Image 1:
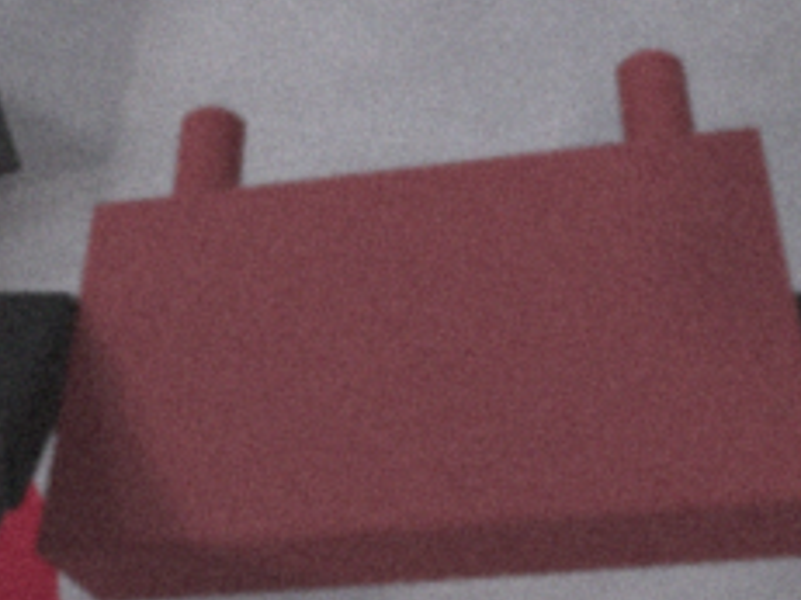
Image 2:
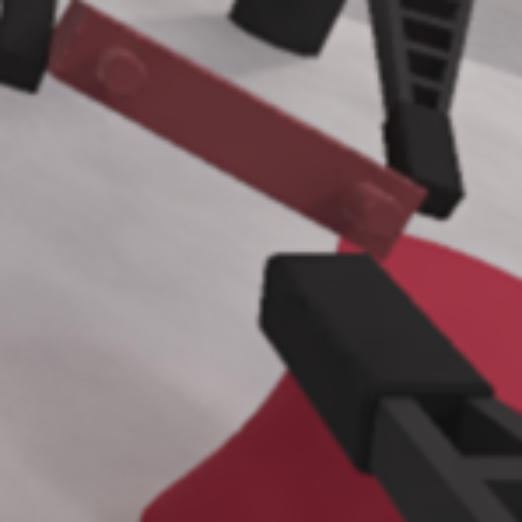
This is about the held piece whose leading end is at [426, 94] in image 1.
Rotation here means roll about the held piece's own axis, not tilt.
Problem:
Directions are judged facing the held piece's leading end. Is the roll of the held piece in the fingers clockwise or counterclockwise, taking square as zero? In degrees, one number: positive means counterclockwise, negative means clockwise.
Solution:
-12
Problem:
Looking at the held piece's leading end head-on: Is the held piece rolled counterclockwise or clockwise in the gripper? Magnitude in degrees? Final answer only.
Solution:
clockwise, 12°
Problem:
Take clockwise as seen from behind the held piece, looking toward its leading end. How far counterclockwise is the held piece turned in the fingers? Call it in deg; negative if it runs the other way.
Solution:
12
